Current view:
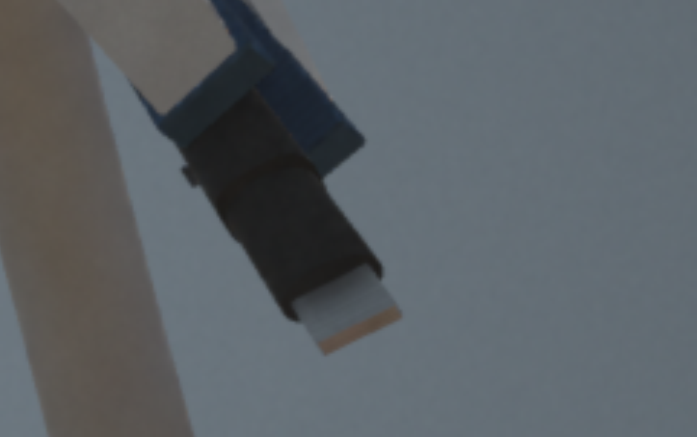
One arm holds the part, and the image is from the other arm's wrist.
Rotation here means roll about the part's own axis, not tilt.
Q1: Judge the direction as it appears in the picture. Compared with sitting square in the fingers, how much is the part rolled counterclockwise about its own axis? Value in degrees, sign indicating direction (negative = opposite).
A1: -15.2
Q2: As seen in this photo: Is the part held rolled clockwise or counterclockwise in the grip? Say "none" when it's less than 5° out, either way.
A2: Clockwise
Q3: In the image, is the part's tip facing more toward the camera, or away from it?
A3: Toward
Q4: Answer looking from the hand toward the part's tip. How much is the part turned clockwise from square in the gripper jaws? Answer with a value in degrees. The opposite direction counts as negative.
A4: -15.2
